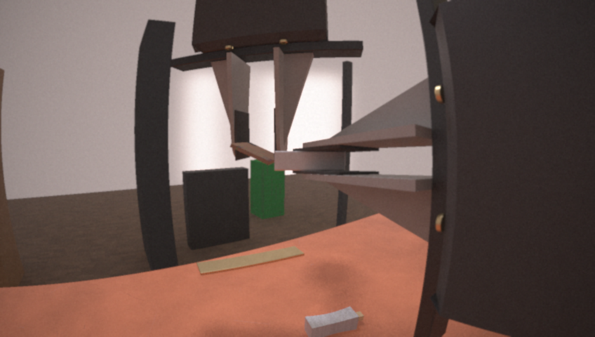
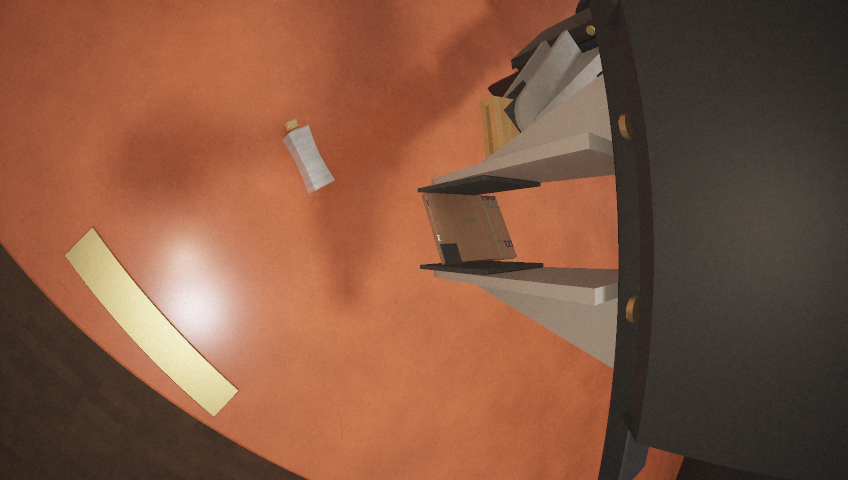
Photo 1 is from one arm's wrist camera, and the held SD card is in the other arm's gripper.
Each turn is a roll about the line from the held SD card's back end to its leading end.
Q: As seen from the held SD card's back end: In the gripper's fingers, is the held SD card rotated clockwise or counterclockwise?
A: counterclockwise
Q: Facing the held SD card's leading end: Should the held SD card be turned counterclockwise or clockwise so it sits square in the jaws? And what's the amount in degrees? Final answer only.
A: counterclockwise, 24 degrees
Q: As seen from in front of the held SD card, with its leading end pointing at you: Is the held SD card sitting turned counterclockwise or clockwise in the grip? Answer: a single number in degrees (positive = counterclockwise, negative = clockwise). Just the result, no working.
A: -24
